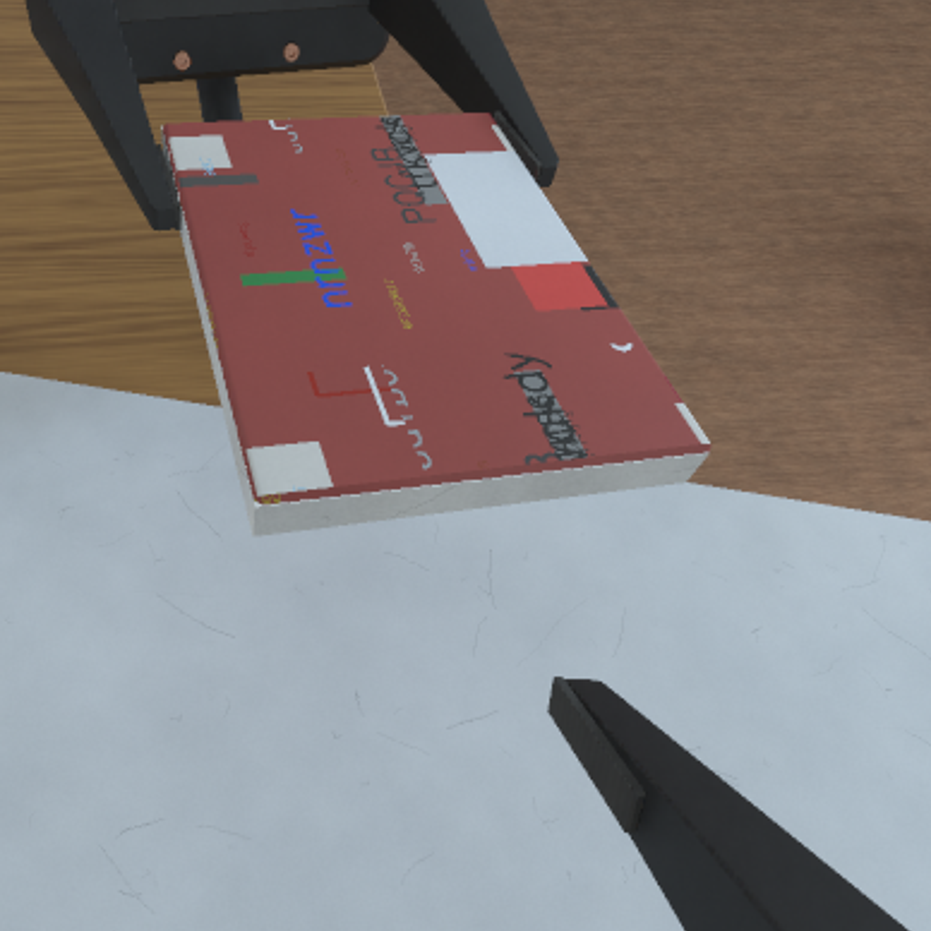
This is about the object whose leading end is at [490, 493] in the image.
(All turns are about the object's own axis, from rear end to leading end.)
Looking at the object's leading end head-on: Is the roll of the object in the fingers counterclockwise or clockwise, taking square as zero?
Clockwise
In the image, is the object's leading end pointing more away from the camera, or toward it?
Toward
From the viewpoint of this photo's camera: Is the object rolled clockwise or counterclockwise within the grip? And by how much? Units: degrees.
Clockwise, 2°
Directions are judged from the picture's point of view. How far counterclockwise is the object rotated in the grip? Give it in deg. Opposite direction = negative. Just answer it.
-2
